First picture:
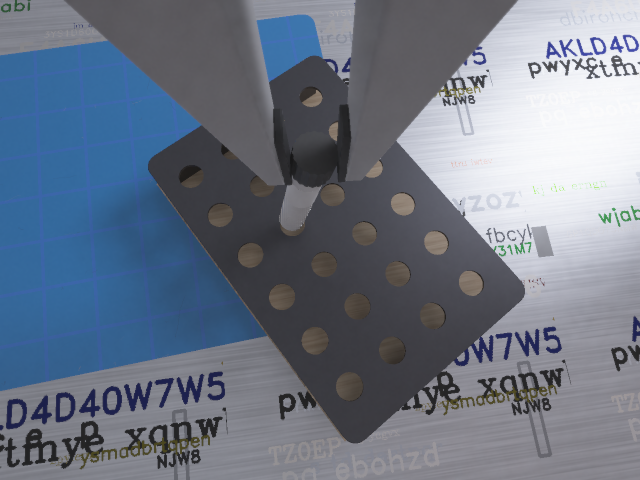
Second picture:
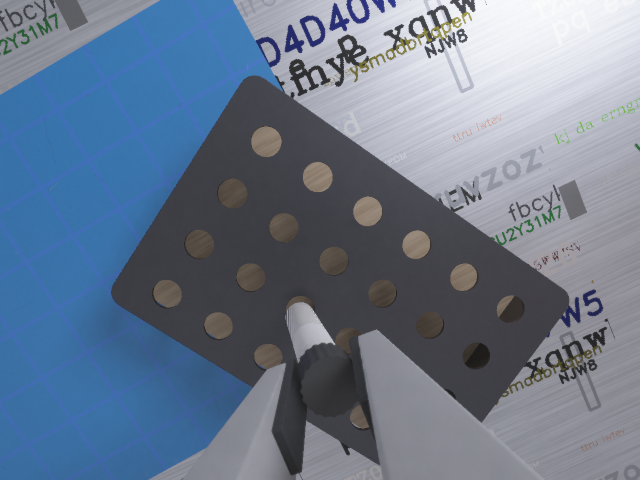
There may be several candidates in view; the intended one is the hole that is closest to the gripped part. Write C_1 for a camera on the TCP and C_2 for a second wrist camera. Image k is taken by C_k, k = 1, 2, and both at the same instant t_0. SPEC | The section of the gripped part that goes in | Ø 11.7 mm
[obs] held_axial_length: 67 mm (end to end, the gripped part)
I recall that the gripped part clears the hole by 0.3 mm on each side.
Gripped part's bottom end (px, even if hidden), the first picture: (291, 219)
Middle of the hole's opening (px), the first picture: (292, 223)
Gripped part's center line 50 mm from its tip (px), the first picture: (307, 175)
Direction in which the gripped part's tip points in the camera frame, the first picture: [-0.18, 0.25, 0.95]
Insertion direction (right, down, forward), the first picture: [-0.04, 0.23, 0.97]
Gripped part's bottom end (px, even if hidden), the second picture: (299, 316)
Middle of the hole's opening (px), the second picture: (300, 310)
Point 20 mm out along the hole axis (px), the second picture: (299, 325)
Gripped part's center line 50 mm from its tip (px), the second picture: (320, 360)
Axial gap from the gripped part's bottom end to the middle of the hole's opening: 7.9 mm
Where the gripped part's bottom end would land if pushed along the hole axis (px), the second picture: (300, 310)
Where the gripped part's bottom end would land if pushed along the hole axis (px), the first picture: (292, 224)

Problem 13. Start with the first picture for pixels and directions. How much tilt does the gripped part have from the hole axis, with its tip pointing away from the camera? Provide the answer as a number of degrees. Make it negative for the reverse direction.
0

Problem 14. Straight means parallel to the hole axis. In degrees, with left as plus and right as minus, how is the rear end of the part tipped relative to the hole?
-8°

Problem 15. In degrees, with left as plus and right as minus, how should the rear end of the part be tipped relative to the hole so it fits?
+8°

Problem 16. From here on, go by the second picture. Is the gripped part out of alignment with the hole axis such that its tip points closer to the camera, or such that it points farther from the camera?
Farther
